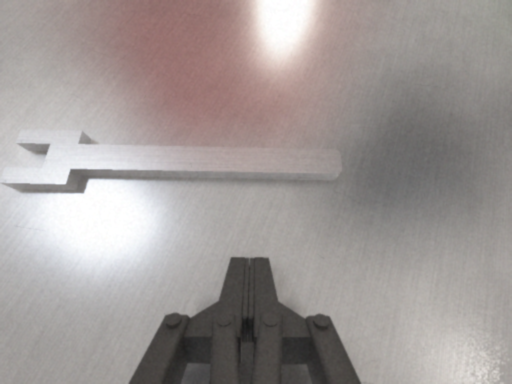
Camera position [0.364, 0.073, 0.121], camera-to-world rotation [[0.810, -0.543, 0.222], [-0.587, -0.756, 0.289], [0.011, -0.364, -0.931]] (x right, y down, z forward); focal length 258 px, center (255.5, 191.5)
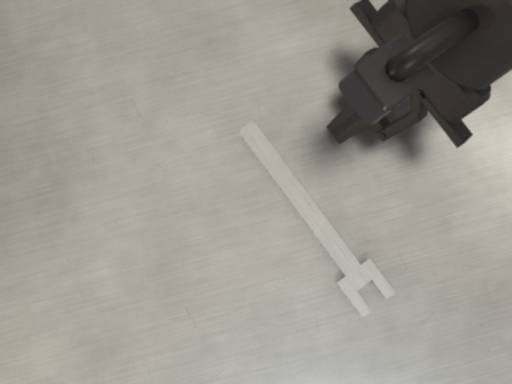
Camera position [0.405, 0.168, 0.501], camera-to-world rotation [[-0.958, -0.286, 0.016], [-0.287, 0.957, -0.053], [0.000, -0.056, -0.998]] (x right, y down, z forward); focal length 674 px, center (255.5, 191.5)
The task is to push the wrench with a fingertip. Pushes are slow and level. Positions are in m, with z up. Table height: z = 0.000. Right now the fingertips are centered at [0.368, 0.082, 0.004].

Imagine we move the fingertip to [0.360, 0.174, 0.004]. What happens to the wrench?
It slides along with almost no turn.

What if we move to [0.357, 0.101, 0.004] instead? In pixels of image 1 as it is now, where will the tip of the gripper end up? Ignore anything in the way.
[203, 247]

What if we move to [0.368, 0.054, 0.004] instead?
[290, 326]

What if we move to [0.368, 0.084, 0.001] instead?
[247, 266]

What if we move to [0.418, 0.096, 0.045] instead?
[340, 136]

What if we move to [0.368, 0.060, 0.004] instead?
[279, 311]
